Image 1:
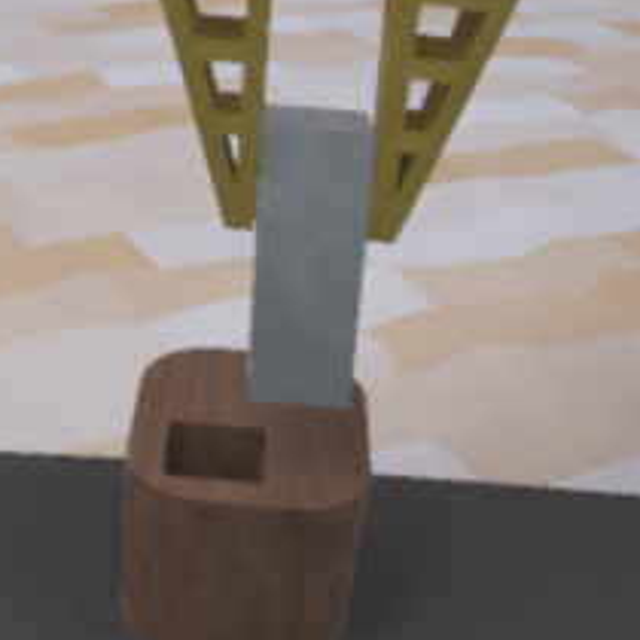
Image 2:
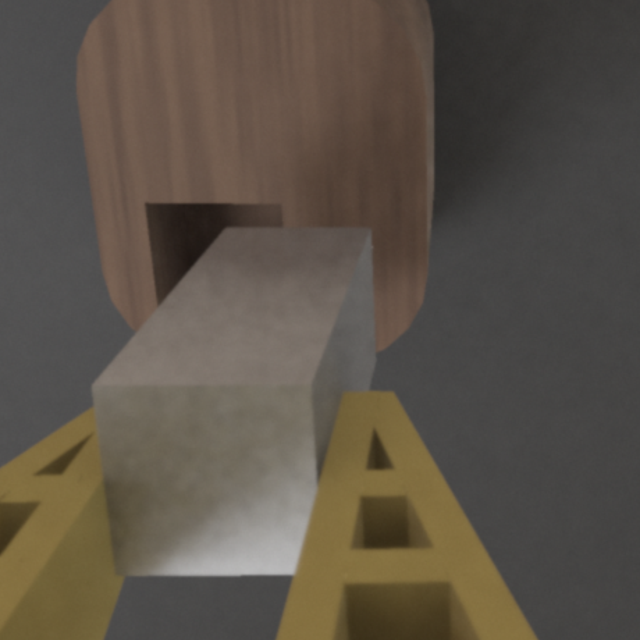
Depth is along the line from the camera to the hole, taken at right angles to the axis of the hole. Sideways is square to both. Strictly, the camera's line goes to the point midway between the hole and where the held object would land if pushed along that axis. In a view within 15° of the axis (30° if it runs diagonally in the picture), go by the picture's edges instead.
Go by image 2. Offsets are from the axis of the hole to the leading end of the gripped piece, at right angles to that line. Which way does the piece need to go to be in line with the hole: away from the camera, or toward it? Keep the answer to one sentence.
It needs to go away from the camera.
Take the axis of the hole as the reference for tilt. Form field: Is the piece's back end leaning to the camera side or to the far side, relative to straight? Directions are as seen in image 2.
The back end leans 6° to the camera side.
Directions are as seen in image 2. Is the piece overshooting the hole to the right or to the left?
right
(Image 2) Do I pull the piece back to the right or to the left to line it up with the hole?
left
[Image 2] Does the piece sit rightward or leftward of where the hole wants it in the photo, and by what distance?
Rightward, 9 mm
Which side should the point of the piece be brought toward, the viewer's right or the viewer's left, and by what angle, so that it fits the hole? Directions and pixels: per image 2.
The viewer's left, 4°
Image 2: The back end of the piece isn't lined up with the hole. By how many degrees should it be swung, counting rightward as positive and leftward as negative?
+4°
